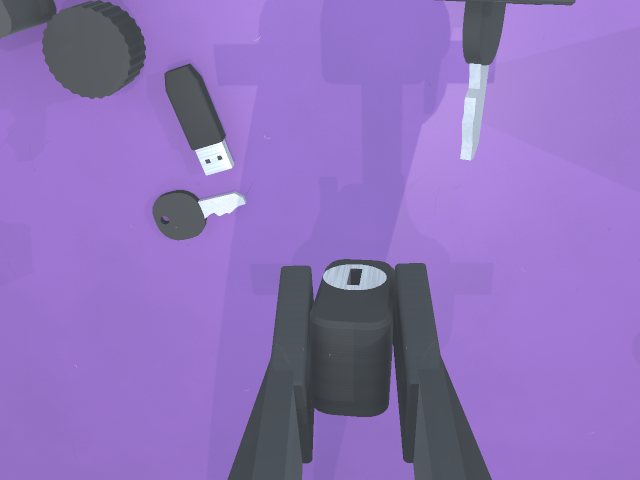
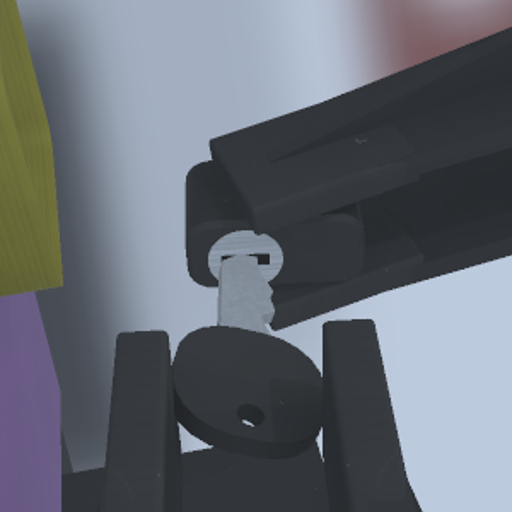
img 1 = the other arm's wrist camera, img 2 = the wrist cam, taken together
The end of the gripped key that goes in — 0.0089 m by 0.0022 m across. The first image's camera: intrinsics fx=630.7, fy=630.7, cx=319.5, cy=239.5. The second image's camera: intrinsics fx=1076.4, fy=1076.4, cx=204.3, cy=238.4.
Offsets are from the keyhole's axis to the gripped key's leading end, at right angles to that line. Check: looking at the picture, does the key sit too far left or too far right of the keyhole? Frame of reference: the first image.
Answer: Too far right
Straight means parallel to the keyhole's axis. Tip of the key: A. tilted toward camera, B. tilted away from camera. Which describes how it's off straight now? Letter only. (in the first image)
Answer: A
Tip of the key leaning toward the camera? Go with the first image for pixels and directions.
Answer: Yes
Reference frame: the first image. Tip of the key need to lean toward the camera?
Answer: No
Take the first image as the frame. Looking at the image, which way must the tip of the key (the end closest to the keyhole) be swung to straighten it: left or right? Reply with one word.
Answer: right
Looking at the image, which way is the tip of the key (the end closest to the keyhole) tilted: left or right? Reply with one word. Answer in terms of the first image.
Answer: left
